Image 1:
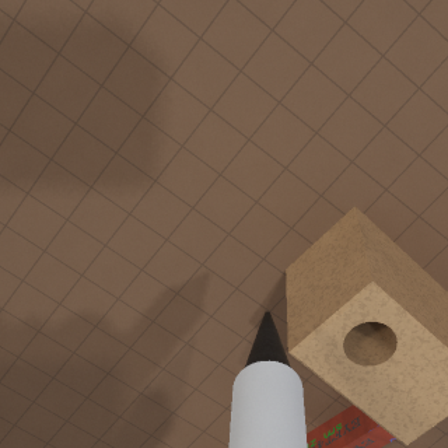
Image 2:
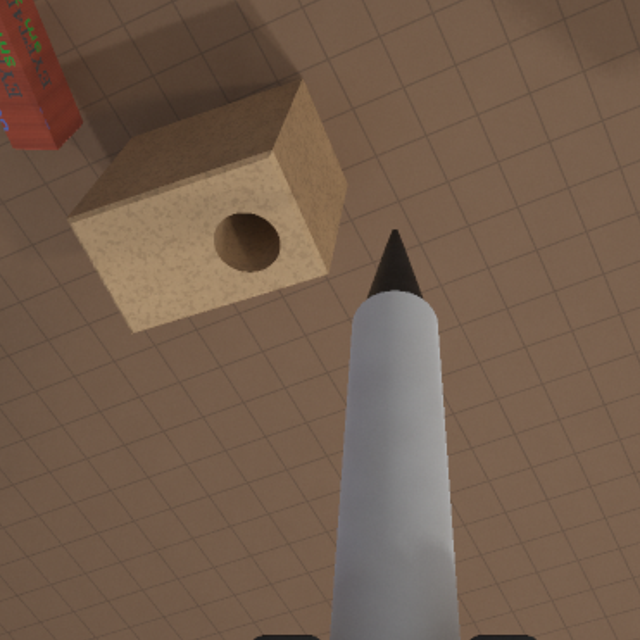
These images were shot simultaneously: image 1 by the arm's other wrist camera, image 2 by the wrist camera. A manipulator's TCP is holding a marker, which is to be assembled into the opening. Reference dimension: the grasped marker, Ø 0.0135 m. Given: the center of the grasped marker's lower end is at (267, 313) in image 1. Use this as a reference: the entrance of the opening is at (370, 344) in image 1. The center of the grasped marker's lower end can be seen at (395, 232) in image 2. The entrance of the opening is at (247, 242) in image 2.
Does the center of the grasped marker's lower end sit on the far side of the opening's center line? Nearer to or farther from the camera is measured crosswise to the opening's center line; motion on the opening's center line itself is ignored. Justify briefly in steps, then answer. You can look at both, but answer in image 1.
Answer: Image 1: leading end at (267, 313), opening at (370, 344)
Image 2: leading end at (395, 232), opening at (247, 242)
Let g be the gap along the axis, d the offset away from image 1's camera, and s the offset to the right in image 1
s ≈ -24.4 mm
In image 1 it looks -11.2 mm out along the axis: 0.57 g + 0.82 d + 0.09 s = -11.2
In image 2 it looks 24.7 mm across the axis (right is positive): -1.0 d + 0.06 s = 24.7
Solving: g = 21.8 mm, d = -26.2 mm
Answer: No

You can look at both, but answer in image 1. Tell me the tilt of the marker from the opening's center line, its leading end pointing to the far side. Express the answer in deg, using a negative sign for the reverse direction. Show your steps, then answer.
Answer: If it were straight, the marker would be seen about 32° from end-on
It's seen about 29° from end-on
Its rear end leans 32 - 29 = 3° to the near side, so its leading end points to the far side
Answer: 3

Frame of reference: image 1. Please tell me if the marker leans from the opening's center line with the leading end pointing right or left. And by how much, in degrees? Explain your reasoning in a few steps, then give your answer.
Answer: Leading end at (267, 313)
30 mm back along its center line: (267, 388)
If it were straight, that would be at (266, 394)
The difference has a component of 2.4 px right
At about 5.14 px/mm, that's 2.4 / 5.14 = 0.5 mm
Its rear end leans asin(0.5 / 30) = 1° that way, so its leading end points left
Answer: Left, 1°

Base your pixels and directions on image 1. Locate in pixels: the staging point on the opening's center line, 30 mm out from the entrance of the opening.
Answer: (384, 415)

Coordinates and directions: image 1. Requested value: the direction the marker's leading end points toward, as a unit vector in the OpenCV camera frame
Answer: [0.00, -0.48, 0.88]

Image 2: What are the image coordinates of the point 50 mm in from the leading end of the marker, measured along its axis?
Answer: (395, 407)

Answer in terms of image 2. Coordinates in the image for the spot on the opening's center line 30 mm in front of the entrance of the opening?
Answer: (217, 318)

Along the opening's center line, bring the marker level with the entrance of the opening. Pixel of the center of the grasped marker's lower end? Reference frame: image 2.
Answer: (399, 184)

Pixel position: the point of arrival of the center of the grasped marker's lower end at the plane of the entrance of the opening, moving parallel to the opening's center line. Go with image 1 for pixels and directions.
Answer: (268, 268)

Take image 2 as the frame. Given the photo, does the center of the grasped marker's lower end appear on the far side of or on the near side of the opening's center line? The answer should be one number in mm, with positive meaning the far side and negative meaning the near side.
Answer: -22.3
